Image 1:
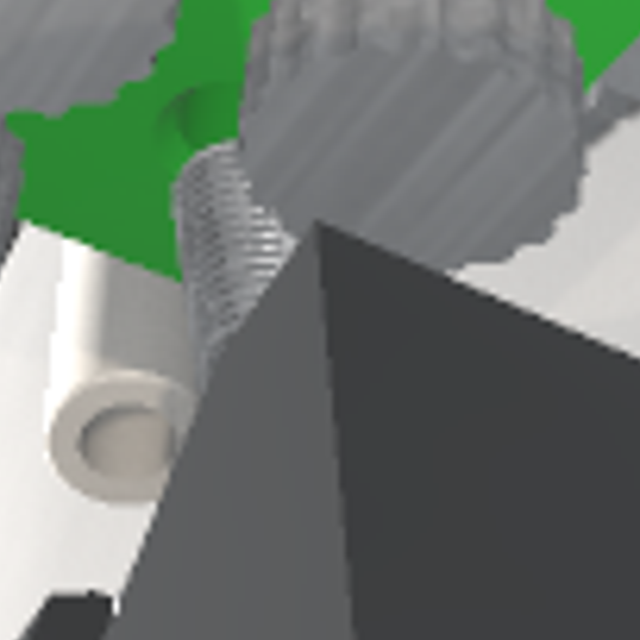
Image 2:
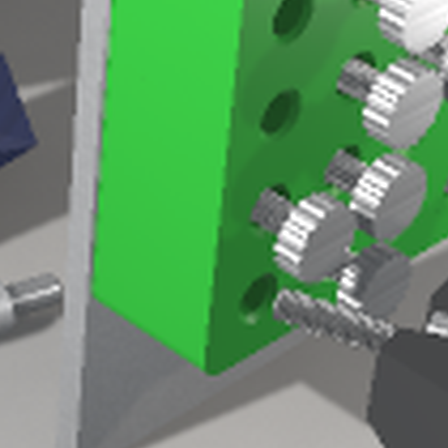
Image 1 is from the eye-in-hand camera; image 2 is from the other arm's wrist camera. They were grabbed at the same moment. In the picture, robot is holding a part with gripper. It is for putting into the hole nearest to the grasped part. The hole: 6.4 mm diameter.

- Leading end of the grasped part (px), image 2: (277, 302)
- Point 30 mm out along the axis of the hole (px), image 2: (422, 402)
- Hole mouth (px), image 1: (247, 144)
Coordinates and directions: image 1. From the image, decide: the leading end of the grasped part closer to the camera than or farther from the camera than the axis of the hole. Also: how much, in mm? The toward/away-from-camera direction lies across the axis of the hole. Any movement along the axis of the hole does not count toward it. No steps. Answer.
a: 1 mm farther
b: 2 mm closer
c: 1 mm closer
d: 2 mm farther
c
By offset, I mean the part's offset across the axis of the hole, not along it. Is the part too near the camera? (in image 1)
Yes
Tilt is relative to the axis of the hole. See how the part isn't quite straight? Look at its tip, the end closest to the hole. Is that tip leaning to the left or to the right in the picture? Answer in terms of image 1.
Left
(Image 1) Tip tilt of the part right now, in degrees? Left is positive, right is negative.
+11°
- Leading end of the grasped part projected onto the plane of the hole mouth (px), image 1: (239, 129)
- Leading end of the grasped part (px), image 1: (231, 190)
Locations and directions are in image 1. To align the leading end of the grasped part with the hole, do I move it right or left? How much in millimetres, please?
0 mm
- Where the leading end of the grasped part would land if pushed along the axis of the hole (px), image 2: (262, 292)
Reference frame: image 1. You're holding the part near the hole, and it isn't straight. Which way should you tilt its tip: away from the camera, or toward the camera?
toward
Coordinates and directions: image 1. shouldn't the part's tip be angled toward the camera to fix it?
yes
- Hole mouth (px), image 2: (258, 298)
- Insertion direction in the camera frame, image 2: [-0.70, -0.46, 0.54]
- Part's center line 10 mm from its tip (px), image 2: (344, 325)
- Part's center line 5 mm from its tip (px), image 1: (245, 268)
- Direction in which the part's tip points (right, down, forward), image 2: [-0.92, -0.32, 0.23]
